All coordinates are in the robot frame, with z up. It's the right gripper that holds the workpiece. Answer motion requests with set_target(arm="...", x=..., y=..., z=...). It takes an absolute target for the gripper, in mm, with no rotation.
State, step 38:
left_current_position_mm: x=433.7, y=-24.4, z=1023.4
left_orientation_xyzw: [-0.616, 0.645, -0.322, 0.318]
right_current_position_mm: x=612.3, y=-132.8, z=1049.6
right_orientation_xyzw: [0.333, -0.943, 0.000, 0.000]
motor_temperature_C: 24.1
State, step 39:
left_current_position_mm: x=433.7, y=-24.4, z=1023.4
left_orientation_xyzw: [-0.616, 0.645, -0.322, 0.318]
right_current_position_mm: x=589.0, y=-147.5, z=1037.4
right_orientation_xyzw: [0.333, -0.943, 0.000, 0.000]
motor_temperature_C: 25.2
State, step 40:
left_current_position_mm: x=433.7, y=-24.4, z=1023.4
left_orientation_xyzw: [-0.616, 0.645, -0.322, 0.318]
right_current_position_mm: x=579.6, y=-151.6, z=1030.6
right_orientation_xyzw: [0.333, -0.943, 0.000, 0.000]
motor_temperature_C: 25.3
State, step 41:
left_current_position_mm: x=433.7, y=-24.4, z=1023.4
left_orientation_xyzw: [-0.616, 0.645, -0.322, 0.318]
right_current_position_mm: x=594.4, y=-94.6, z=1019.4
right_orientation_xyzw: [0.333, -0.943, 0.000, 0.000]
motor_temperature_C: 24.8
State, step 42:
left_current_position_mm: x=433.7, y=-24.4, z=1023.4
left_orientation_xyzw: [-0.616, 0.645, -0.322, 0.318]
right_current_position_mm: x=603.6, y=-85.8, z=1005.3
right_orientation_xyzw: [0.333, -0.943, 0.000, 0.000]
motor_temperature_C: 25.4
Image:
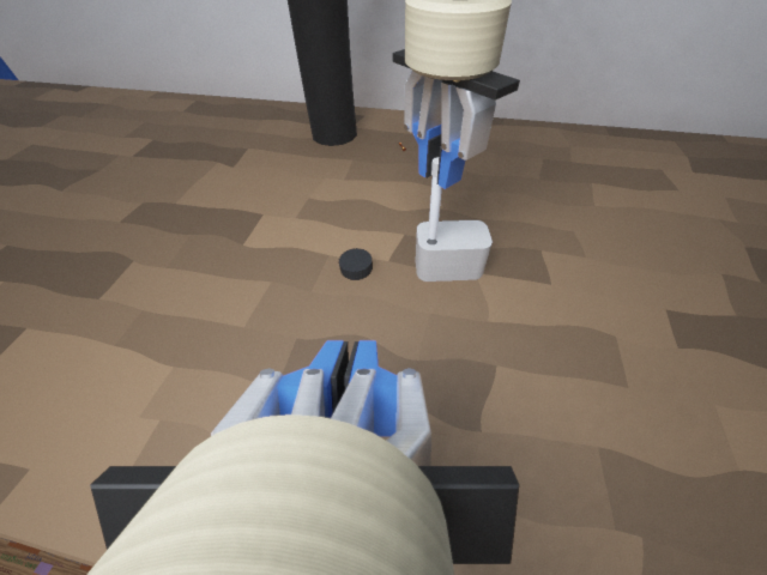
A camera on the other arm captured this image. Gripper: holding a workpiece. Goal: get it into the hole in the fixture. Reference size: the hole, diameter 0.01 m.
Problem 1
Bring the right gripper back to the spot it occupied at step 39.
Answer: set_target(arm="right", x=589.0, y=-147.5, z=1037.4)
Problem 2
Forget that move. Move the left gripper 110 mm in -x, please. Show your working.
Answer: Now at x=433.7, y=-24.4, z=1023.4
Move by x=-110.0, y=0.0, z=0.0
x: 433.7 - 110.0 = 323.7
y: -24.4 + 0.0 = -24.4
z: 1023.4 + 0.0 = 1023.4
Answer: set_target(arm="left", x=323.7, y=-24.4, z=1023.4)
